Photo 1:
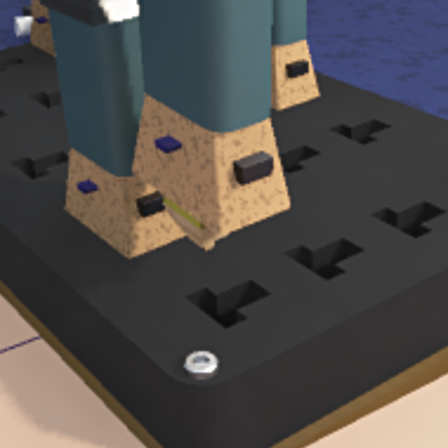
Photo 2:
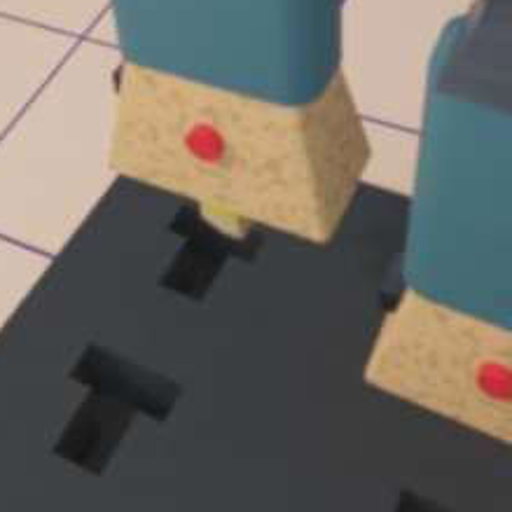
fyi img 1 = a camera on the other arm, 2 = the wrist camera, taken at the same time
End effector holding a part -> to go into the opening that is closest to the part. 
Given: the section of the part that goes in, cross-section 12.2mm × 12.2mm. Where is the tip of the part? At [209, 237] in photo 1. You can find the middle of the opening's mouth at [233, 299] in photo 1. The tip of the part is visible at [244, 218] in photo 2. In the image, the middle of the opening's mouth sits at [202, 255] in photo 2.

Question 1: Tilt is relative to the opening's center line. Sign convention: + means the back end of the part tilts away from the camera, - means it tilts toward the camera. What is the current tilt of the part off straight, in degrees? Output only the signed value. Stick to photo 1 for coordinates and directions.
-2

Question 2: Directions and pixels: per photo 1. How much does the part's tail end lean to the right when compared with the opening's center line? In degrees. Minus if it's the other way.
1

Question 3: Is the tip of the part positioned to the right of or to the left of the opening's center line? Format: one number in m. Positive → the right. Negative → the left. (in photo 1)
-0.0039

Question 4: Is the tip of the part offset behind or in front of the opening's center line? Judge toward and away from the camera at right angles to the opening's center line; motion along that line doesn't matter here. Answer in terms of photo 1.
Behind

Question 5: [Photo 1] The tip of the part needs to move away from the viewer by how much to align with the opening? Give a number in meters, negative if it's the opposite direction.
-0.0055
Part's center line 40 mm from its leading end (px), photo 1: [202, 37]
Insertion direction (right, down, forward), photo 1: [0.06, 0.83, 0.55]
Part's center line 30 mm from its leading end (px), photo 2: [227, 40]
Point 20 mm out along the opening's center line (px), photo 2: [195, 155]
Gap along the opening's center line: 0.0111 m
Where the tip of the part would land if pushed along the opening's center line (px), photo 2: [246, 271]
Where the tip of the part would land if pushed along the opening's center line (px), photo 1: [212, 284]

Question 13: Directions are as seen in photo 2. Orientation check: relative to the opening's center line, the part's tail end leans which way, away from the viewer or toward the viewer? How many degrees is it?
Away, 1 degree
